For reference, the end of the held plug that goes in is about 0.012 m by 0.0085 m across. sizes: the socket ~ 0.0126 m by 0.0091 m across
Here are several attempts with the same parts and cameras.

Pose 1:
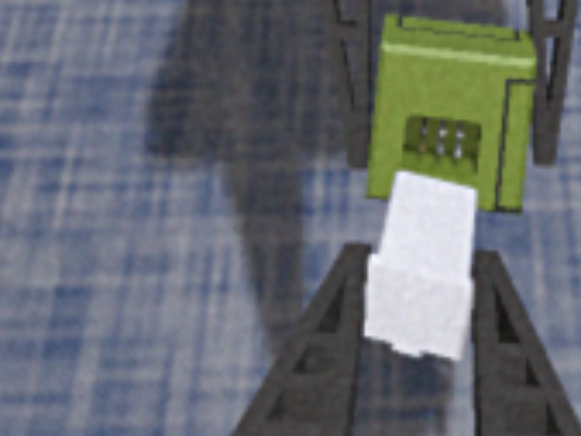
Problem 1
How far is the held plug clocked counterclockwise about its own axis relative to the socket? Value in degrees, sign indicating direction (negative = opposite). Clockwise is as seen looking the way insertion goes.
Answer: -6
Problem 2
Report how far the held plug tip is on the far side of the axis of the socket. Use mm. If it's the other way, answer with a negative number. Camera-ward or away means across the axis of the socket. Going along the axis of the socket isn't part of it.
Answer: -1.2
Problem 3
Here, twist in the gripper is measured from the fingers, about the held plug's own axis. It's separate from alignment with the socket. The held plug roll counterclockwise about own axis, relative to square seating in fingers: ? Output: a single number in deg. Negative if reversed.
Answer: -9
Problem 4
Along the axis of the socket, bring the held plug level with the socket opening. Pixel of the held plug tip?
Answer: (433, 138)
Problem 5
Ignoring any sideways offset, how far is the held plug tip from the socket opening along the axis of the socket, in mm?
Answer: 23.3 mm

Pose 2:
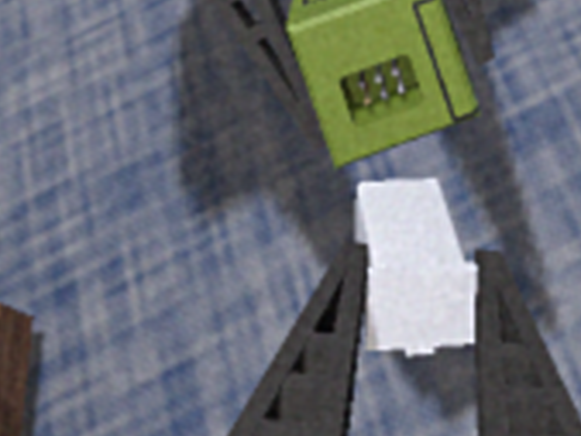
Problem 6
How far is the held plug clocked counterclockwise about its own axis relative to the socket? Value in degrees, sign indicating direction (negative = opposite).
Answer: -21
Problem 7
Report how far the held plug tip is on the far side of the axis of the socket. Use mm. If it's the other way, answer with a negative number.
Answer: +5.5
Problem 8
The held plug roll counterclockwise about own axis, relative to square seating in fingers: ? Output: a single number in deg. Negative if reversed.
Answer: +1
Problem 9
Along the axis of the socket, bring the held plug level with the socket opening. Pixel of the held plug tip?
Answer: (393, 123)
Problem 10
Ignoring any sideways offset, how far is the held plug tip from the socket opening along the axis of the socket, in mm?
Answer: 28.0 mm

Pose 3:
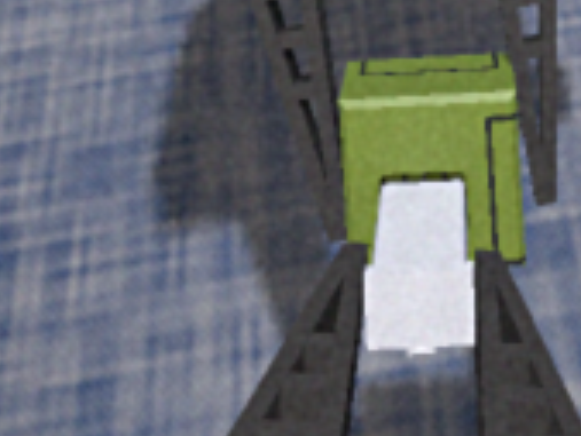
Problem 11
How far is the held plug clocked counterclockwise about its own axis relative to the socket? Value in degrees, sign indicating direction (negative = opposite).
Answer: 0
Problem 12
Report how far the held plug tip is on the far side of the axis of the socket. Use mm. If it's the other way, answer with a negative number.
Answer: +0.1
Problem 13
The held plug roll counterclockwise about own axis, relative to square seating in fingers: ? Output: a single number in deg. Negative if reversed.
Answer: +6
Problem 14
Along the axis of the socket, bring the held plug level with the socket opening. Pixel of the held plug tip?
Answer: (424, 204)
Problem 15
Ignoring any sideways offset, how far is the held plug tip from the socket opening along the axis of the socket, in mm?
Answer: 1.8 mm
